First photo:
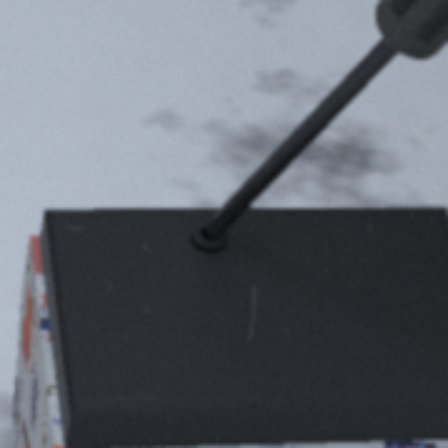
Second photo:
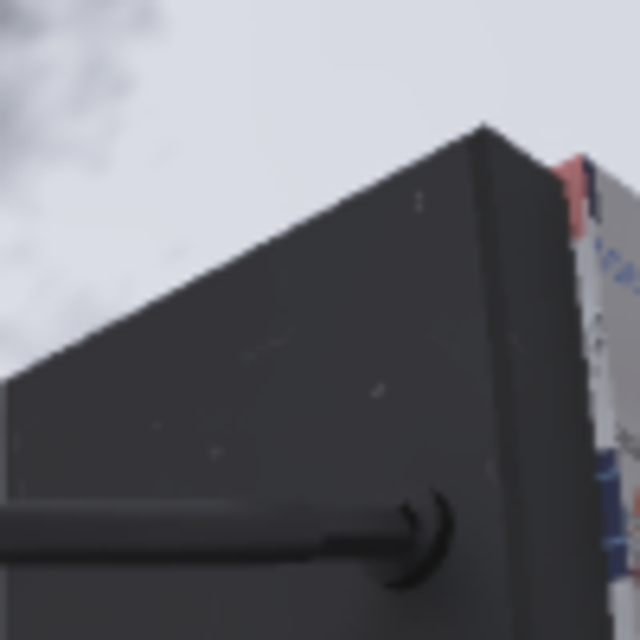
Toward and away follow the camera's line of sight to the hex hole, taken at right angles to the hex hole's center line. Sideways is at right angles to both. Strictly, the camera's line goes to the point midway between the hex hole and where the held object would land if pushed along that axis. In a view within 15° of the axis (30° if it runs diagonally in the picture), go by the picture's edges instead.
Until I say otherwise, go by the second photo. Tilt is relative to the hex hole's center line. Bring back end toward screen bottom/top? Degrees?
Toward screen top, 20°
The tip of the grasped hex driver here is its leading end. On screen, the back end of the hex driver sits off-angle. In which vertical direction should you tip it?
Up
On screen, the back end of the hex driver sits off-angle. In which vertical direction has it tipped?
Down
